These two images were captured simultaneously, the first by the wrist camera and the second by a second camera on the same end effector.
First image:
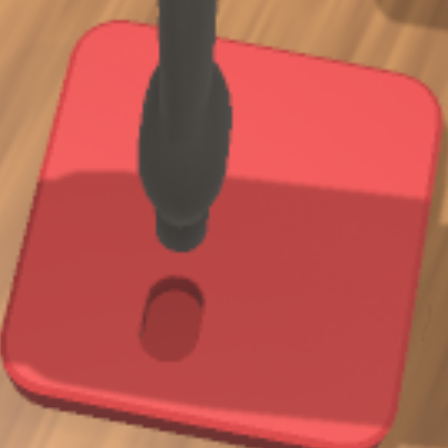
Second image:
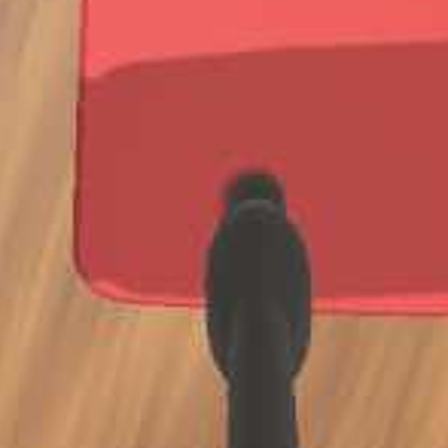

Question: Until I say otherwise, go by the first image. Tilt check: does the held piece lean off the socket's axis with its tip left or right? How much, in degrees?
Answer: 0°
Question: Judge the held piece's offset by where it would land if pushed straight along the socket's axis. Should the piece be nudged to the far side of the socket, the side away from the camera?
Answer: No
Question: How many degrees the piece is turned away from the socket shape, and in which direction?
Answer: 5° counterclockwise
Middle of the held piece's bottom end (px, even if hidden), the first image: (183, 213)
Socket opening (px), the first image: (171, 317)
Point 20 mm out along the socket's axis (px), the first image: (171, 274)
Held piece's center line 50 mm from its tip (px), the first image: (187, 35)
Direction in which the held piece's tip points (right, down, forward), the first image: [-0.09, 0.29, 0.95]
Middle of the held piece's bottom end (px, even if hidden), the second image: (256, 217)
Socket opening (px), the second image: (251, 213)
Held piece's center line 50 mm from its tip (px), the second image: (261, 411)
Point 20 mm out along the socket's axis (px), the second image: (252, 265)
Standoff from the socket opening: 23 mm
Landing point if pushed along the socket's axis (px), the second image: (254, 161)
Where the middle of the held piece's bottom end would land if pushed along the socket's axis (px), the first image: (181, 269)
